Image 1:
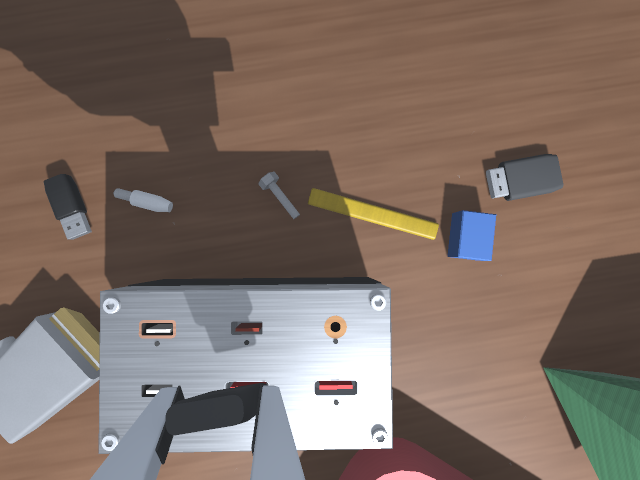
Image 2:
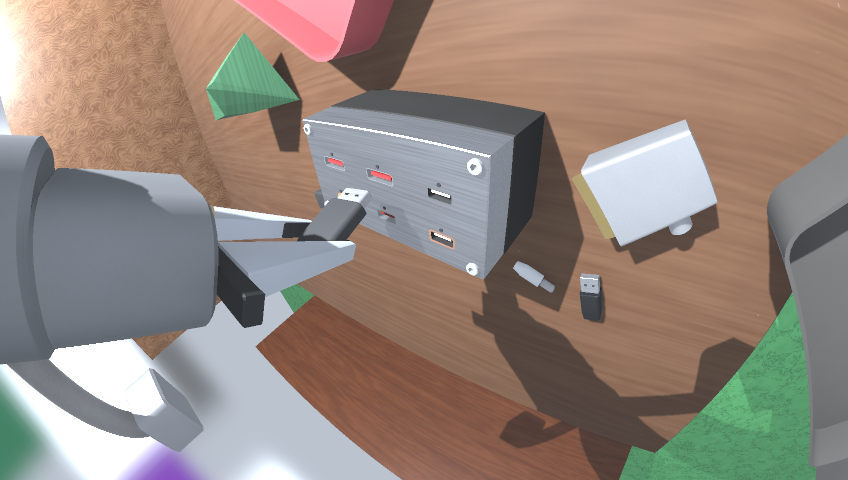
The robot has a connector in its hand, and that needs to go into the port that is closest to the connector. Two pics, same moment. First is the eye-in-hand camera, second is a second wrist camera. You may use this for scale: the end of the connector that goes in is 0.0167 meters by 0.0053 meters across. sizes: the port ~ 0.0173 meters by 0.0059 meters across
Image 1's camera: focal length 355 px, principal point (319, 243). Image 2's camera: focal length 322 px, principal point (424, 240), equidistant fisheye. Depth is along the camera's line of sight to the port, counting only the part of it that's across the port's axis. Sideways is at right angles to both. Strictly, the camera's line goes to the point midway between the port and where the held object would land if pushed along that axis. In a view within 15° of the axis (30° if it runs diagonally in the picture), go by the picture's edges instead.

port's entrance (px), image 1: (246, 389)
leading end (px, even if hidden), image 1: (244, 396)
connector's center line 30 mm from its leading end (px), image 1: (217, 409)
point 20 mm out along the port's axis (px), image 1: (236, 411)
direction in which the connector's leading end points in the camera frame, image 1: [0.05, 0.29, 0.95]
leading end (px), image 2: (359, 192)
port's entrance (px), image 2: (379, 176)
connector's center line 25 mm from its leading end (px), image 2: (327, 232)
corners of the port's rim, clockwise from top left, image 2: (366, 168), (391, 175), (393, 186), (368, 178)
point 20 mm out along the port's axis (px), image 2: (350, 196)
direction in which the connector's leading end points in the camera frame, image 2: [0.50, -0.76, 0.42]
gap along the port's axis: 13.2 mm
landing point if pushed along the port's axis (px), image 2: (378, 180)
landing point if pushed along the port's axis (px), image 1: (250, 383)
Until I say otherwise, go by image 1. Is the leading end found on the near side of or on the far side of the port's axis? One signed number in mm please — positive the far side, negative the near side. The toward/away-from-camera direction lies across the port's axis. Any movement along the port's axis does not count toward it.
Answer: -2.7
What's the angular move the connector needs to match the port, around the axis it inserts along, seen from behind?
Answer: 9 degrees clockwise
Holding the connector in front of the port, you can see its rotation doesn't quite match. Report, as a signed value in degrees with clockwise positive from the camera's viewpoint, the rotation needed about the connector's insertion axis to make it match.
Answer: +9 degrees
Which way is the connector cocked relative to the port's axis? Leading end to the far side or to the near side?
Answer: far side
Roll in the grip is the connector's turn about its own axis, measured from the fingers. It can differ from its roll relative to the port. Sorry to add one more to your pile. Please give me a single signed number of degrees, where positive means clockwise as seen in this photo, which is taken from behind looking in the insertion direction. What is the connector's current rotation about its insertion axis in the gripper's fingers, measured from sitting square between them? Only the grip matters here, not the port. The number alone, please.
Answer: -8
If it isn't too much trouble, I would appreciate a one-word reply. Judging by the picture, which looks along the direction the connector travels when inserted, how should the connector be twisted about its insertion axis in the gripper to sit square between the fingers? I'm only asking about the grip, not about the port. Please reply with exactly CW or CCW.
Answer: CW
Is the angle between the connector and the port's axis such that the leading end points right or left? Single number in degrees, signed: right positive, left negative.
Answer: 10
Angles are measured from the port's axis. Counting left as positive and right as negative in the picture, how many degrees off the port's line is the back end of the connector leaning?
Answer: 10°
